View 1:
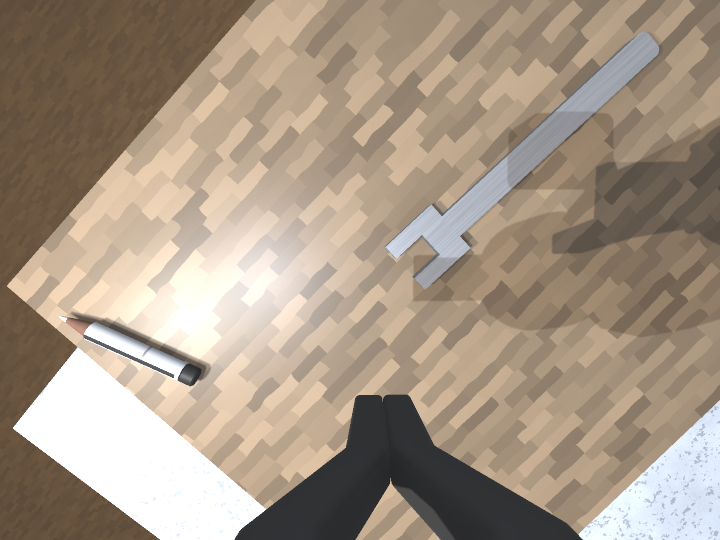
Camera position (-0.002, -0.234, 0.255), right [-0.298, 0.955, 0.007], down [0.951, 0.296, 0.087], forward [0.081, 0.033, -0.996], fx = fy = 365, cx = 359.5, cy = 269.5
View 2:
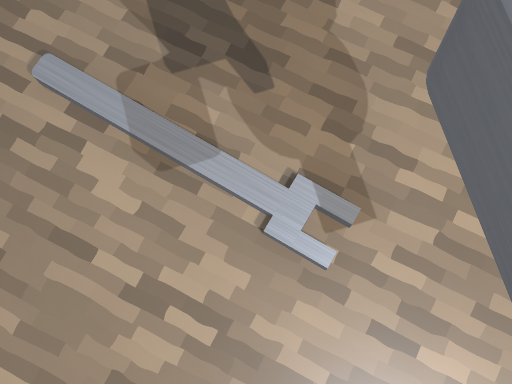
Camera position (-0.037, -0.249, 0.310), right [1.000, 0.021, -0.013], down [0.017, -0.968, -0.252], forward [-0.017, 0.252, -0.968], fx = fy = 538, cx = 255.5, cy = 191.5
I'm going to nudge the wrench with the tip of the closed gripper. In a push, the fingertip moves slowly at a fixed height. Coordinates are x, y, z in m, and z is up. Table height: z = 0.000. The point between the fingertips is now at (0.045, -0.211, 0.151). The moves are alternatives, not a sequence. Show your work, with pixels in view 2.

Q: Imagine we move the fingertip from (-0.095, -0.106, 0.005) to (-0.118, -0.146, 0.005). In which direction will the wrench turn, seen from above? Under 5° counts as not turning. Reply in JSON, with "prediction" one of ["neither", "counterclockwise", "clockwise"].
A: Center of mass: (199, 157)
Path: (173, 91) to (131, 152)
Looking along the push, its line passes 0.037 m right of the center of mass.
Pushing on the right turns it counterclockwise.
Answer: {"prediction": "counterclockwise"}

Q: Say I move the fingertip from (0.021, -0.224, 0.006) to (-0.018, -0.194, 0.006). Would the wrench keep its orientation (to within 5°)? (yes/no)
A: Center of mass: (199, 157)
Path: (368, 288) to (298, 233)
The line of the push goes through the center of mass.
That leaves almost no lever to turn it.
Answer: yes

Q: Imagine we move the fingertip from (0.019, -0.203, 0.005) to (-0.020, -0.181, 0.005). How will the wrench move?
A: Center of mass: (199, 157)
Path: (362, 251) to (294, 211)
The line of the push goes through the center of mass.
That leaves almost no lever to turn it.
Answer: It slides along with almost no turn.
